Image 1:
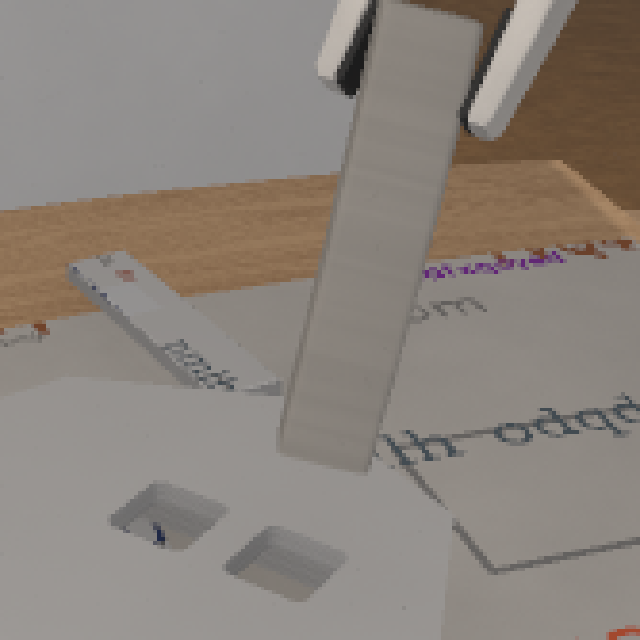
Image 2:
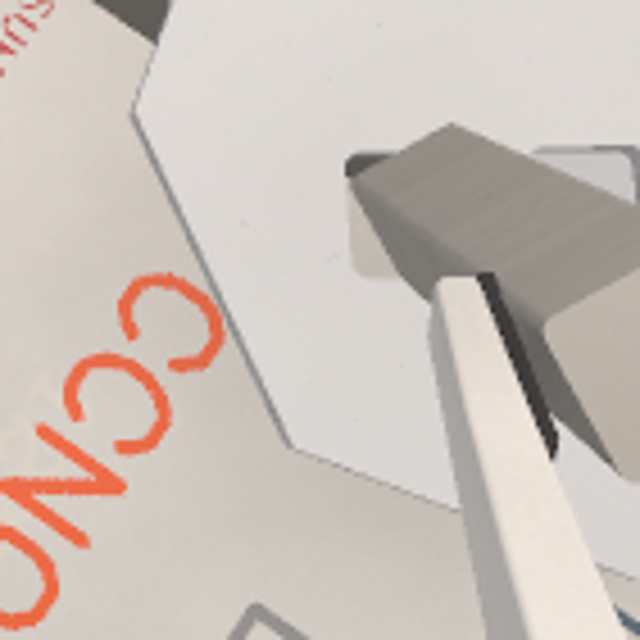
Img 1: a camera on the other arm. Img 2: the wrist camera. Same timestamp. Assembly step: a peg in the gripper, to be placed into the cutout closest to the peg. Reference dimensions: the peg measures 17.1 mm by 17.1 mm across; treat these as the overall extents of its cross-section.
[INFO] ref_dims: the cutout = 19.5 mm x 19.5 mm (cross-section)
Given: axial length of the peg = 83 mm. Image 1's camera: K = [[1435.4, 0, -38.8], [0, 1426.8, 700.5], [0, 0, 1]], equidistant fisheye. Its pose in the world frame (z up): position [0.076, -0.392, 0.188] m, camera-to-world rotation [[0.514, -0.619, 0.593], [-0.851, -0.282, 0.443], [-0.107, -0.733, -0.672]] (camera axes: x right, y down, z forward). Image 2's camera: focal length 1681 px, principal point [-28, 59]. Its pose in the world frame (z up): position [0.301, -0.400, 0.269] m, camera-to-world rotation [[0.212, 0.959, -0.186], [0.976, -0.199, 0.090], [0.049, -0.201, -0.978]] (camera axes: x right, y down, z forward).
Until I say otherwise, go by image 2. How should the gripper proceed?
Tilt the peg's back end 14 degrees up in the image and 9 degrees away from the camera, pivoting on its tip. Turn it 28 degrees clockwise, as seen from its back end. Shift the peg 6.1 mm away from the camera. Then slide it straight in.
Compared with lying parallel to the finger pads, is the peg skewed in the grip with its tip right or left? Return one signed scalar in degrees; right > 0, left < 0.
0
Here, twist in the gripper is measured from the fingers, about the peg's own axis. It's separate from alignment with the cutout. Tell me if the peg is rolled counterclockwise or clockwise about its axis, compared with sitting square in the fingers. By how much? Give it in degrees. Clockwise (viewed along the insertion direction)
counterclockwise, 28 degrees
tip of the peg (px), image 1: [322, 448]
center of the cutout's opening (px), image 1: [286, 562]
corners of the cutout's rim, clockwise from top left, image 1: [218, 569], [270, 522], [352, 555], [302, 605]
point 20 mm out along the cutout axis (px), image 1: [289, 478]
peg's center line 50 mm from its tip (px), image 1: [388, 191]
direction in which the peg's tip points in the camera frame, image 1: [-0.14, 0.83, 0.55]
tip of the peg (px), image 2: [431, 203]
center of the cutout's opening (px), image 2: [410, 213]
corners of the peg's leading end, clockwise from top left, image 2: [346, 180], [456, 119], [516, 226], [406, 287]
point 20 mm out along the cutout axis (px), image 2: [453, 198]
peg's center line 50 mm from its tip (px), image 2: [548, 280]
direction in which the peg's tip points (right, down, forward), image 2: [0.02, -0.08, 1.00]
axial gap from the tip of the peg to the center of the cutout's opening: 28.2 mm
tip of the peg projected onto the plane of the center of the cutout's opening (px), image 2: [373, 225]
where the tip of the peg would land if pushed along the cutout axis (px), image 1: [316, 568]
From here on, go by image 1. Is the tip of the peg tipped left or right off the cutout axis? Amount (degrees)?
left, 12 degrees
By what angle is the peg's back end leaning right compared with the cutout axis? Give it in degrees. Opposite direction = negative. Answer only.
12
